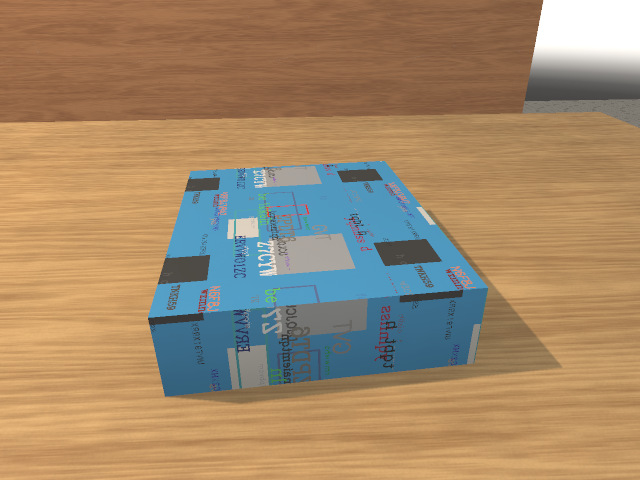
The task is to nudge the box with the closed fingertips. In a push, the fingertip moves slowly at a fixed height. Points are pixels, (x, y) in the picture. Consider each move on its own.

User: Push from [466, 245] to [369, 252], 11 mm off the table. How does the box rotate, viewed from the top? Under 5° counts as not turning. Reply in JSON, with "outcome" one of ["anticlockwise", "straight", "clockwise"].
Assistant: {"outcome": "straight"}

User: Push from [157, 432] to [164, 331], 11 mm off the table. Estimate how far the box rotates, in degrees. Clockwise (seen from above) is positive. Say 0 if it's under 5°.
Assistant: 14

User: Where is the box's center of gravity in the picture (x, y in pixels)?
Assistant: [303, 247]

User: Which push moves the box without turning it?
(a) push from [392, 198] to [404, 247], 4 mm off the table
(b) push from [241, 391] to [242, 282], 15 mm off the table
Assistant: (a)

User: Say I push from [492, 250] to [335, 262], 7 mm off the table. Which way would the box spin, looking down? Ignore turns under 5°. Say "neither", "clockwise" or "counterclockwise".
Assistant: neither

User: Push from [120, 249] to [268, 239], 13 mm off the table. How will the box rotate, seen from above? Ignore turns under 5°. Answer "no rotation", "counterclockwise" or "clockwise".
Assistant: clockwise

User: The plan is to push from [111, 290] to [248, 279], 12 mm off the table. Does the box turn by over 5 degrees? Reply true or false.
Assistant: true

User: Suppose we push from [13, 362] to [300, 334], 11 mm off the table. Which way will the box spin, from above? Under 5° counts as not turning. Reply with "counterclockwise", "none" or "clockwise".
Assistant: counterclockwise

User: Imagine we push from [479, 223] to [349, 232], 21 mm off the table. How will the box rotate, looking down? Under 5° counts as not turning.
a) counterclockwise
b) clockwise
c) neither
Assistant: c

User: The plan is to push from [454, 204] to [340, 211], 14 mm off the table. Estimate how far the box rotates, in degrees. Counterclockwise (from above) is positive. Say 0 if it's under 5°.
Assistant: 17
